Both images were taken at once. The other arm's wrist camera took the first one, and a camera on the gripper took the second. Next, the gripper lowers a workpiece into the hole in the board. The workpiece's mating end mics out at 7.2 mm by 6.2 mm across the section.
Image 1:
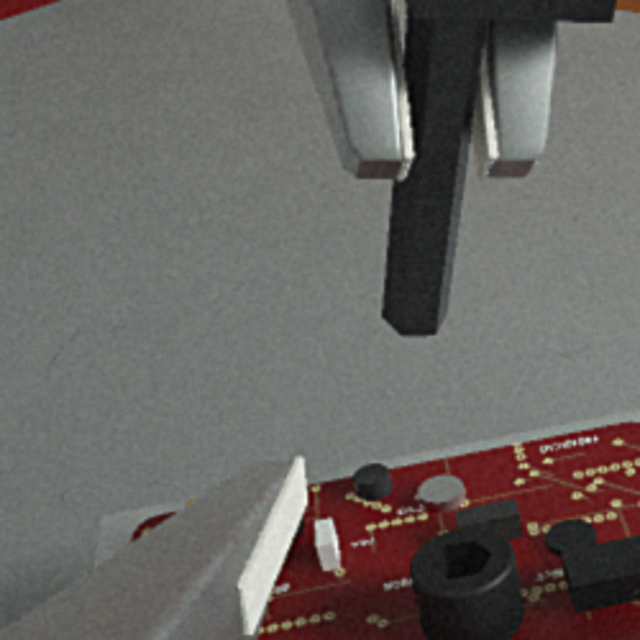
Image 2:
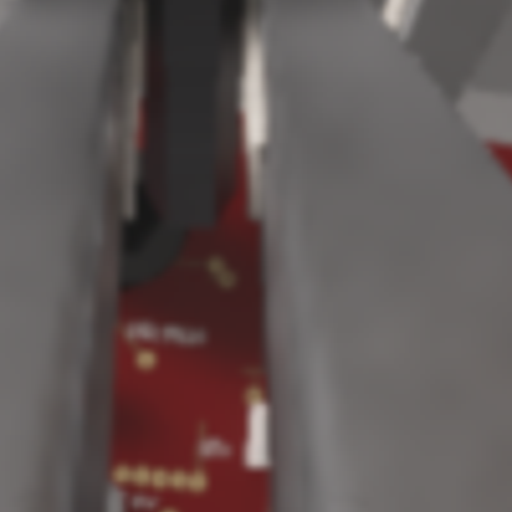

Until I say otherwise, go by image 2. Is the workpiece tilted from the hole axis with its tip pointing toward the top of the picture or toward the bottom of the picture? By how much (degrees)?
18 deg down

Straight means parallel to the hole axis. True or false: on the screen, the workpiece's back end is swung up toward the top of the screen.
True

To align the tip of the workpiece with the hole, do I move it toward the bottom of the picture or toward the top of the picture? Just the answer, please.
up

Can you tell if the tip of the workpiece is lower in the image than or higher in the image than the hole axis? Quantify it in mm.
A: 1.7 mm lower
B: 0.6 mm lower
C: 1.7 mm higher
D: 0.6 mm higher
A

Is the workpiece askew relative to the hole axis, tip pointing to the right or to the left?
right

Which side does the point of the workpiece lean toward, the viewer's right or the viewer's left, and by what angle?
The viewer's right, 11°

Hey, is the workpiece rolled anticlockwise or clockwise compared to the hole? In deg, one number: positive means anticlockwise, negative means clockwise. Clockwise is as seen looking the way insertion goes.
3
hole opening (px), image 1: x=461, y=559
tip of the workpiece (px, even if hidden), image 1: x=414, y=318
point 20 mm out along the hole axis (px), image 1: x=434, y=424
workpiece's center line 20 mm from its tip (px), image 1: x=430, y=170
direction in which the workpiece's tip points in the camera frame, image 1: [-0.19, 0.63, 0.75]
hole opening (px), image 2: x=122, y=216
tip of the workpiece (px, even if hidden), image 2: x=191, y=193
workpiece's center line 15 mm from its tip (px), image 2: x=191, y=105
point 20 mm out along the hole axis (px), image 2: x=163, y=191
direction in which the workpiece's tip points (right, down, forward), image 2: [-0.01, 0.52, 0.86]
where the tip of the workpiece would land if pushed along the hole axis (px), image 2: x=119, y=233
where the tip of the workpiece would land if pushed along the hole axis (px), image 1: x=460, y=551
